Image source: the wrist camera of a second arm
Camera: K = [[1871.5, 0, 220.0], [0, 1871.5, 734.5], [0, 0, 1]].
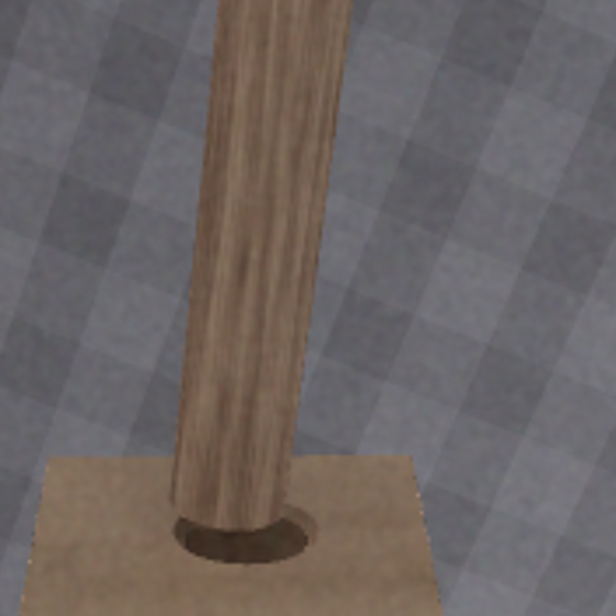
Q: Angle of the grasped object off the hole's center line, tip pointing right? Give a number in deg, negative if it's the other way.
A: -6
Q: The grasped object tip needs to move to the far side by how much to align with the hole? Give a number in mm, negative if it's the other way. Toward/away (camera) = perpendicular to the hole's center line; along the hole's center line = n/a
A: -1.0
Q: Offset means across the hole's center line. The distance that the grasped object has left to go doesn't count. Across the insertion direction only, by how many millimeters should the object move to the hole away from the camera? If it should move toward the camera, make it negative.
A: -1.0 mm
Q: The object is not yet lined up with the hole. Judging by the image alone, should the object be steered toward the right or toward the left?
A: Toward the right
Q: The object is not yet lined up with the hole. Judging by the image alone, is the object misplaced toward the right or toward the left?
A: Toward the left
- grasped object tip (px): [225, 517]
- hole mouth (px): [246, 530]
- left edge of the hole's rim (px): [184, 530]
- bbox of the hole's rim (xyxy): [185, 503, 307, 558]
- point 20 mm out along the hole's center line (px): [246, 264]
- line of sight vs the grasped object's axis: 63°
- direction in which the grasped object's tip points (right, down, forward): [-0.10, 0.83, 0.55]
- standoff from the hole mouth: 0.5 mm
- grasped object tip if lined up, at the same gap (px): [246, 524]
